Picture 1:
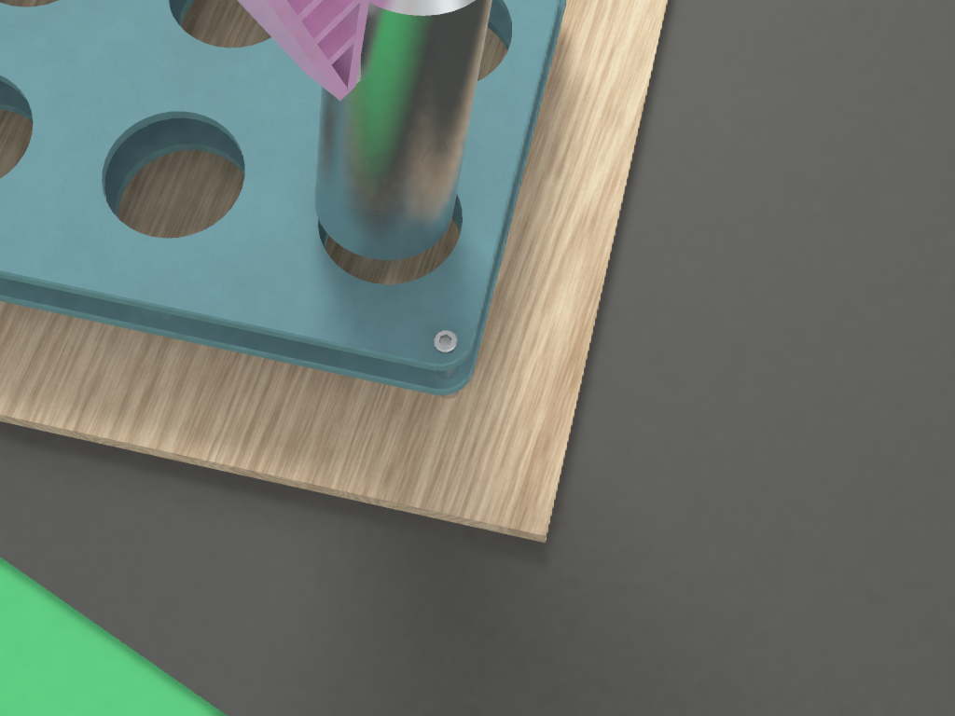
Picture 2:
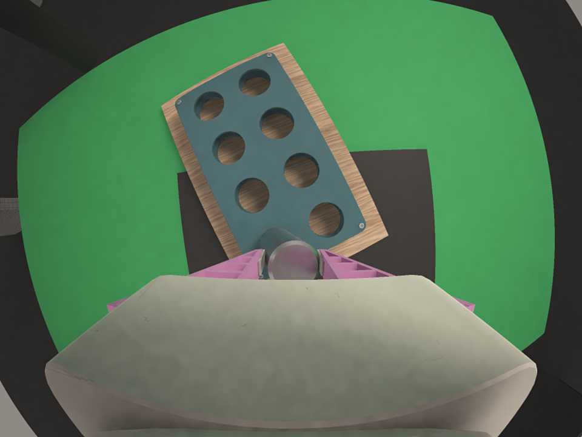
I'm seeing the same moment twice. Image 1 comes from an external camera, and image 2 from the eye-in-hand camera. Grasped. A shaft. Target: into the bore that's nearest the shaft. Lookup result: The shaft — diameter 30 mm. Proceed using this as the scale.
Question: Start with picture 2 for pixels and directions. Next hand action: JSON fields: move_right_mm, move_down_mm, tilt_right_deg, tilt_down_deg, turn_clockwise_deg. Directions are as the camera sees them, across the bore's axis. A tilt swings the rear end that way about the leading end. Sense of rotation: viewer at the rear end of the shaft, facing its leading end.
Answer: {"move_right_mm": 0.1, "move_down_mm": 1.4, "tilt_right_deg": -11, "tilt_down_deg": 0, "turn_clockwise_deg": 0}
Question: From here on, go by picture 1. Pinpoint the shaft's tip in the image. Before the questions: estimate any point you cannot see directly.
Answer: [383, 207]
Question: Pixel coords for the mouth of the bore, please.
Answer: [390, 218]
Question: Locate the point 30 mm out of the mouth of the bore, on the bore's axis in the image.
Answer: [381, 151]
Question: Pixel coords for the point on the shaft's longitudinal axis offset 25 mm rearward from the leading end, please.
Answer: [392, 136]
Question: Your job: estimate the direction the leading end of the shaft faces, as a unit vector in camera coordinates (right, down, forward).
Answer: [-0.12, 0.50, 0.86]
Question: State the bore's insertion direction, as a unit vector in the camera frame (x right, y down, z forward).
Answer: [0.01, 0.37, 0.93]
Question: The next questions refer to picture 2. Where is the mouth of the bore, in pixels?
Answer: [276, 245]
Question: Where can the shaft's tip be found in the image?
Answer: [276, 244]
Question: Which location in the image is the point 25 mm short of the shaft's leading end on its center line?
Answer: [280, 249]
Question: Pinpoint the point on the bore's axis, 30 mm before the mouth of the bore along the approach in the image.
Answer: [274, 251]
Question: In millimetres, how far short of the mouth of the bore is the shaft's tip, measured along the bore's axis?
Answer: 4 mm
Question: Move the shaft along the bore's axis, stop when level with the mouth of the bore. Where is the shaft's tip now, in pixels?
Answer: [276, 243]
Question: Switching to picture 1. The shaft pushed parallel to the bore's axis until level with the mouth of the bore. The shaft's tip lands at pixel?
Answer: [384, 215]
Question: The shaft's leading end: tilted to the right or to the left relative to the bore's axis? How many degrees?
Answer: 8° left
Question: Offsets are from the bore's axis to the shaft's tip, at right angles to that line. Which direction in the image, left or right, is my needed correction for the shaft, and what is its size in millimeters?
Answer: Right, 1 mm
